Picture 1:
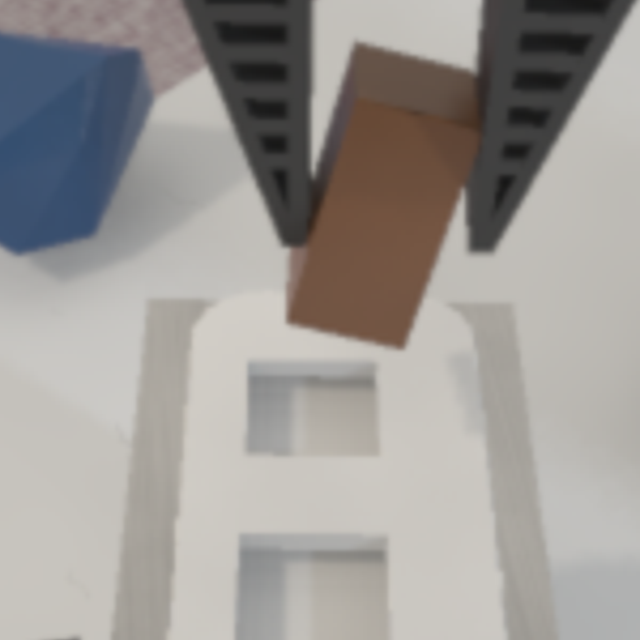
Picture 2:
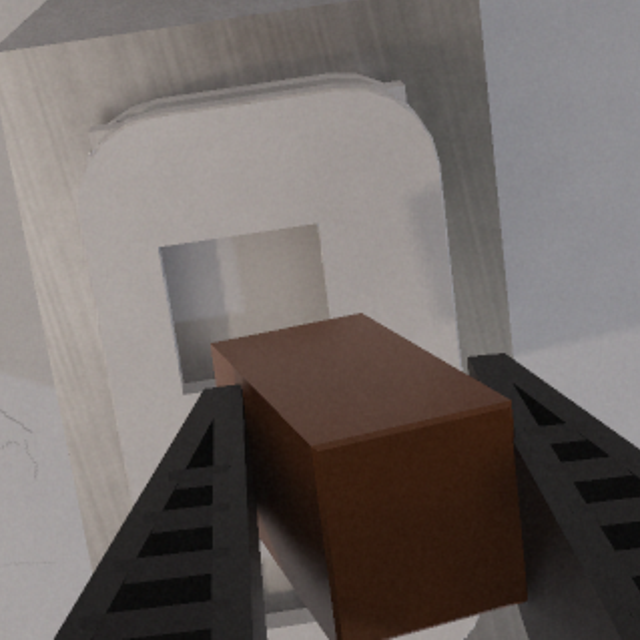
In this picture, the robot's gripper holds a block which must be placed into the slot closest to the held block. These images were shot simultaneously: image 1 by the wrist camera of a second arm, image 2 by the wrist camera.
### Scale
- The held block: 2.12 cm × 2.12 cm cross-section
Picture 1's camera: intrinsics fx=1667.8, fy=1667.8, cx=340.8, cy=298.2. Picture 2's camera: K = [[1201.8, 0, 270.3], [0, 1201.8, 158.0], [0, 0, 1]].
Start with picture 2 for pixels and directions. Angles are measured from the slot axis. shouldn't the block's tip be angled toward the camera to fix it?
yes
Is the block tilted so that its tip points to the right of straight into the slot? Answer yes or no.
no
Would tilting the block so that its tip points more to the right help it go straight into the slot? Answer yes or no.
yes
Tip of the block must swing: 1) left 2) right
2
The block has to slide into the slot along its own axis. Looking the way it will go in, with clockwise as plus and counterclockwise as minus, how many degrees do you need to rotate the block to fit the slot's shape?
-2°
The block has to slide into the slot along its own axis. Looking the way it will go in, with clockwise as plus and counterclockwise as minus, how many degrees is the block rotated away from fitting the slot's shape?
+2°
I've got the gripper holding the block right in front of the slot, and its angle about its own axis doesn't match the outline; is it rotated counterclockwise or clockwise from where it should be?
It's rotated 2° clockwise from where it should be.
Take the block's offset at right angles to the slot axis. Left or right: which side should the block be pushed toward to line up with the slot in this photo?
left
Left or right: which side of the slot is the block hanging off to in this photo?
right
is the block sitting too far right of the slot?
yes
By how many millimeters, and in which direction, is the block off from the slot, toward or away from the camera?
3 mm away from the camera
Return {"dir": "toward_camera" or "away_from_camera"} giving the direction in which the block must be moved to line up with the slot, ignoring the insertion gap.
{"dir": "toward_camera"}
